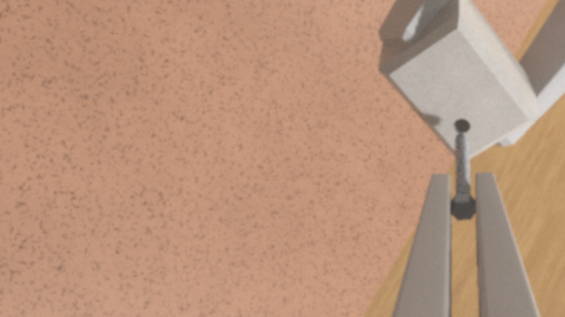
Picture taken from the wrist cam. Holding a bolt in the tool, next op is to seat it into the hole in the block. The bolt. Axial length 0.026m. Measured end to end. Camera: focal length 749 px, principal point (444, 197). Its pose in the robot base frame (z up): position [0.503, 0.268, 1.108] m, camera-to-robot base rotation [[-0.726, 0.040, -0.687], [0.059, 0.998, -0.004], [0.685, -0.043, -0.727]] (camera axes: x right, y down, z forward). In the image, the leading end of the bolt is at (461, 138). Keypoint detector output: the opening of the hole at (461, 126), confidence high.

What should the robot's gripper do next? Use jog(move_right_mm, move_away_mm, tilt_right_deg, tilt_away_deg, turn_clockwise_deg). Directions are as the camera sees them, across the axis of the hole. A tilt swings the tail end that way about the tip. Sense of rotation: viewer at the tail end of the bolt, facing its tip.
jog(0.0, 0.0, 0, 0, 0)

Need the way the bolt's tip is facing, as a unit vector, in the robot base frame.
[-0.58, -0.60, -0.55]

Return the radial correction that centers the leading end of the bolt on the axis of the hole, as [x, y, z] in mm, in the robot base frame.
[0.0, 0.0, 0.0]
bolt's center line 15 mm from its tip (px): (462, 177)
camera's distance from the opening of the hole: 16.9 cm
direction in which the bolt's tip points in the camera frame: [0.01, -0.60, 0.80]
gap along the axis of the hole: 5.0 mm
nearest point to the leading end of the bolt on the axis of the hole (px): (461, 138)
